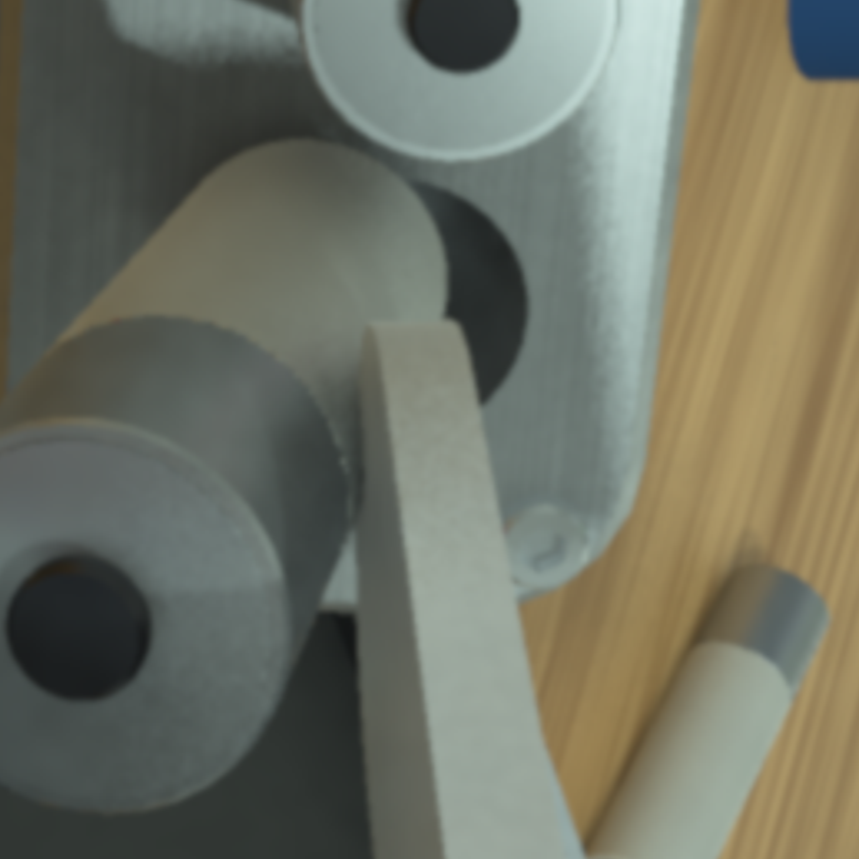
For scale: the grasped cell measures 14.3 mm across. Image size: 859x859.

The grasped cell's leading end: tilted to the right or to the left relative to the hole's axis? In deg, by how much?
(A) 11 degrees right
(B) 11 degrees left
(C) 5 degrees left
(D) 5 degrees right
A
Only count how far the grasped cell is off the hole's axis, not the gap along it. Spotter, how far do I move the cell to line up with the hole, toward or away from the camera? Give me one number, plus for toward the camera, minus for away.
-3.9 mm
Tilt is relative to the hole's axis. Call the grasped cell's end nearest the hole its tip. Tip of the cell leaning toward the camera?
No
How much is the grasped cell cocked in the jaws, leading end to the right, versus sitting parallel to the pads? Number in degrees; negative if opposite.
12
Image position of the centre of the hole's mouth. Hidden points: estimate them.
[384, 313]
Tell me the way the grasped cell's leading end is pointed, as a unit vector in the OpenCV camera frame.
[0.23, -0.18, 0.96]
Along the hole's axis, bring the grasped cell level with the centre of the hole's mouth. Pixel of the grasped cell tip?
[304, 261]
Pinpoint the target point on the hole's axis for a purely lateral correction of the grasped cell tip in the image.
[388, 328]
